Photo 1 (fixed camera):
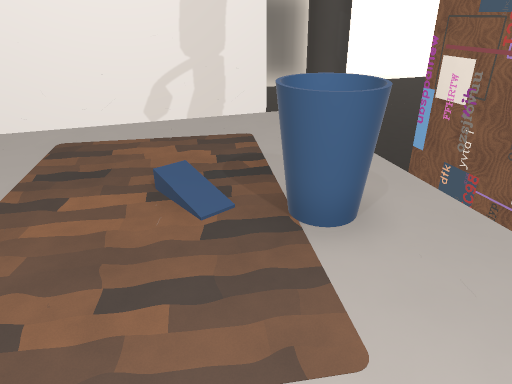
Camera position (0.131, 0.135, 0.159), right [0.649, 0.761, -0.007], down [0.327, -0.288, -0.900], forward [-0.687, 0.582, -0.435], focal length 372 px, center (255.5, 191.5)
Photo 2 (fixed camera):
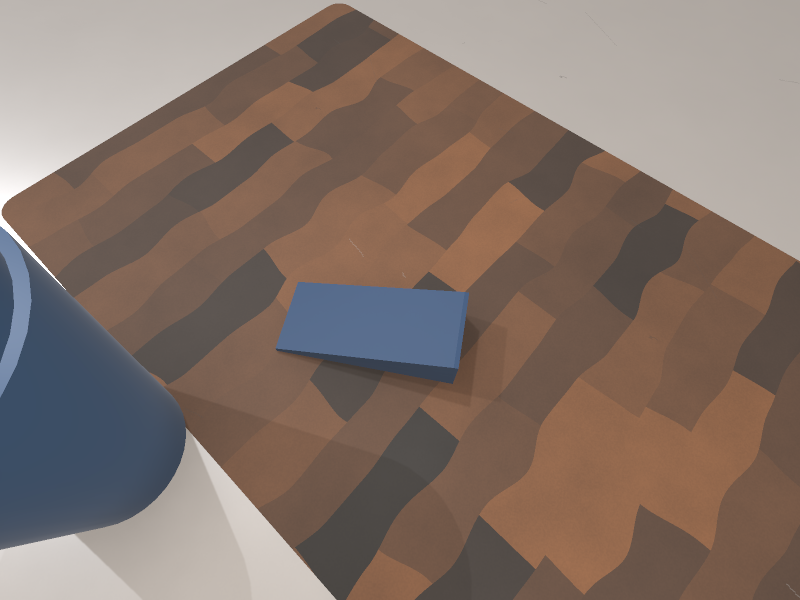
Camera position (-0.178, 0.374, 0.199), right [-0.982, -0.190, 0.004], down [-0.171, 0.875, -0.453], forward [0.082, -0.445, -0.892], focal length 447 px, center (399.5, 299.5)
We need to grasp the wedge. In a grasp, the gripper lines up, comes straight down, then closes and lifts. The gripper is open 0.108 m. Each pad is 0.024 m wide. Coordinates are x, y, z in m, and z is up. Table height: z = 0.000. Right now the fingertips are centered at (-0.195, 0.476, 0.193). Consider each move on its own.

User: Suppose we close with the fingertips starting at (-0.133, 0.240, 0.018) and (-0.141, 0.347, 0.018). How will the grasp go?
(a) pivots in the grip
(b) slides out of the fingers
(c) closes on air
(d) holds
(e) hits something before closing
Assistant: c

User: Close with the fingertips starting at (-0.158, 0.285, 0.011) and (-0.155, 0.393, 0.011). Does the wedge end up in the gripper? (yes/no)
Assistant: no

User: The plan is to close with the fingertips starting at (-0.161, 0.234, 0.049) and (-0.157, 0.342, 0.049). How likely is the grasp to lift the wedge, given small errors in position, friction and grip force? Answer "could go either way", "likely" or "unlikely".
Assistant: unlikely

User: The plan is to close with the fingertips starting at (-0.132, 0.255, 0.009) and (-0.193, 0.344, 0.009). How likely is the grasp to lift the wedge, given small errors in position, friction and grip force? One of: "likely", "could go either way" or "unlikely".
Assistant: could go either way

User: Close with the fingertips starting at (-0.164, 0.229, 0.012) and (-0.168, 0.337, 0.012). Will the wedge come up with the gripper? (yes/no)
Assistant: yes

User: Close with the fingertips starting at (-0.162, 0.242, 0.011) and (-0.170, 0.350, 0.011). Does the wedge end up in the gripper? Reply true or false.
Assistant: true

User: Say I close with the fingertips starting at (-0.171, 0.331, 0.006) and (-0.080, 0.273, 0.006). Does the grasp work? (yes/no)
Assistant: no
